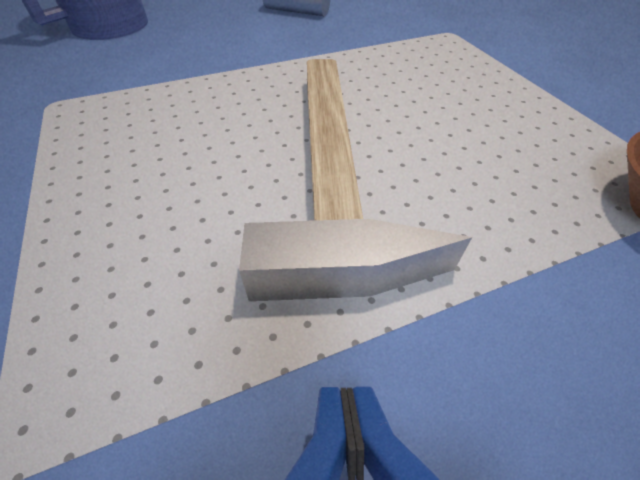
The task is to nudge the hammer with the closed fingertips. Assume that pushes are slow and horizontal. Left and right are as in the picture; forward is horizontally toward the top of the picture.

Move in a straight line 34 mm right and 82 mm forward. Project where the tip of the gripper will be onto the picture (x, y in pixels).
(407, 223)

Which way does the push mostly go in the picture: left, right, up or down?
up

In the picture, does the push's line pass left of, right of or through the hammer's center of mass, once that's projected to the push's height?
Right of it

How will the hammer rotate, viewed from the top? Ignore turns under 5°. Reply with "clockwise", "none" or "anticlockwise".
anticlockwise

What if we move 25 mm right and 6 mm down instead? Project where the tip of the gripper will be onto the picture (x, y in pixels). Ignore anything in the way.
(415, 404)
